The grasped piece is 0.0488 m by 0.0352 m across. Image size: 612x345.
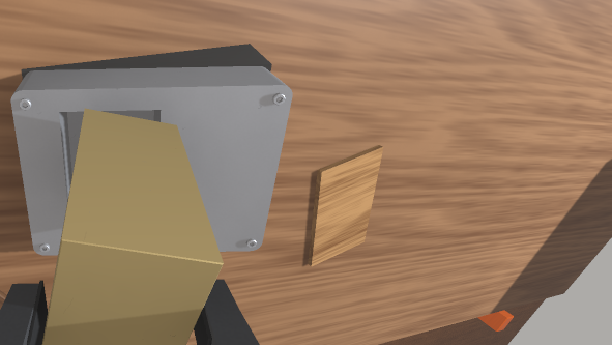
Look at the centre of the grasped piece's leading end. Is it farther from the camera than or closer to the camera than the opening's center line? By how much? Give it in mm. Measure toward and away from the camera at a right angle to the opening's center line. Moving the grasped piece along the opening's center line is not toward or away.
Closer, 3.7 mm
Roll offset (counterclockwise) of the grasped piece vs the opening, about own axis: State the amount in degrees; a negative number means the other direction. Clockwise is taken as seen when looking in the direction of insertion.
-13
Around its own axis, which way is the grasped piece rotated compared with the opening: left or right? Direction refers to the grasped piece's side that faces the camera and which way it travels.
Right
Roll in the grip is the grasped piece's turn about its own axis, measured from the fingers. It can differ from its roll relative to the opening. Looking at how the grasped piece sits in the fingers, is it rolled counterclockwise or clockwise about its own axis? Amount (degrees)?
Clockwise, 13°
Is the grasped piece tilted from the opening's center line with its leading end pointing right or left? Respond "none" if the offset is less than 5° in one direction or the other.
none
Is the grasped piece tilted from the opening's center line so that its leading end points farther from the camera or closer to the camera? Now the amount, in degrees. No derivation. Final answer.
0°
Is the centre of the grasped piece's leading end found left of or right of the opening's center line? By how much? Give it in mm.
Right, 2.7 mm
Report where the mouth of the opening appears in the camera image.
(111, 168)
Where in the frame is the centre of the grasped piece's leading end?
(118, 170)
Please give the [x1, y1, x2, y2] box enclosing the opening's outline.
[59, 109, 160, 219]
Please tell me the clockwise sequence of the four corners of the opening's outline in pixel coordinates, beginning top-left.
(59, 111), (160, 109), (156, 217), (69, 219)
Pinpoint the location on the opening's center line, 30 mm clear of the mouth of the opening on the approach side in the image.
(111, 215)
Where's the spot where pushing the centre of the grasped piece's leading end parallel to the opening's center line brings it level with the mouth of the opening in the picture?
(117, 161)
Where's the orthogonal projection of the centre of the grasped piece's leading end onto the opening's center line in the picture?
(111, 177)
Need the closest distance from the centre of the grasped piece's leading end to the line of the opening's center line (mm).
4.5 mm
